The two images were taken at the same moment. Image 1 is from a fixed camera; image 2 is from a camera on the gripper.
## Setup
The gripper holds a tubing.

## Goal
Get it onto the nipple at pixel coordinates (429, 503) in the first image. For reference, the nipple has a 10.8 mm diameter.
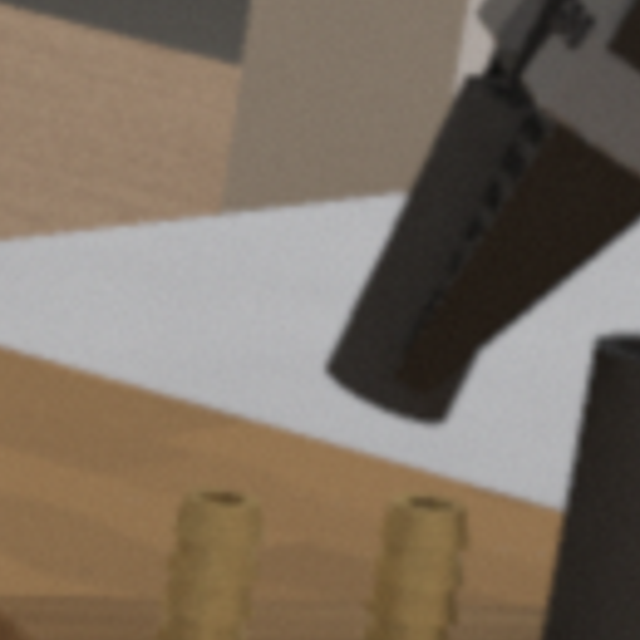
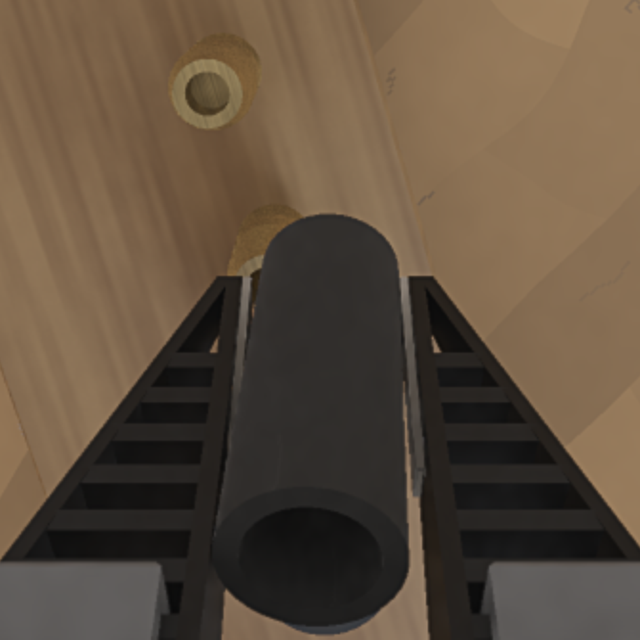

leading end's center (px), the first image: x=384, y=395
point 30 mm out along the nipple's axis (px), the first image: x=473, y=244
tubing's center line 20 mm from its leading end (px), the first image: x=461, y=238
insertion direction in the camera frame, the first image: [-0.08, 0.92, 0.39]
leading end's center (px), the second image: x=330, y=270
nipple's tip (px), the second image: x=267, y=288
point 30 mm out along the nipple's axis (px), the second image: x=248, y=408
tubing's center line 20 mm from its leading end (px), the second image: x=321, y=401
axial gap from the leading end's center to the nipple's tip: 10.1 mm
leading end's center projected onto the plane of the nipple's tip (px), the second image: x=330, y=241
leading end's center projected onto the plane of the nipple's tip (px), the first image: x=370, y=480
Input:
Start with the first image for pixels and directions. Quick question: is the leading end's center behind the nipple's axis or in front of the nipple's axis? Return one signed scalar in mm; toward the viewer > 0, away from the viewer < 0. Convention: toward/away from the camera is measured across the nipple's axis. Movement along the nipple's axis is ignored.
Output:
-6.7
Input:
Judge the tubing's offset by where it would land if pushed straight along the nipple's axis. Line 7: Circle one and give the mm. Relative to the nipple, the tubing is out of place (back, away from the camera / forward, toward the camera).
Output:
Back, away from the camera, 6.7 mm
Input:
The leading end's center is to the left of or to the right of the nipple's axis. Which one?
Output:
left
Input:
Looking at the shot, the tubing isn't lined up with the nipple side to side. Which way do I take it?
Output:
Right
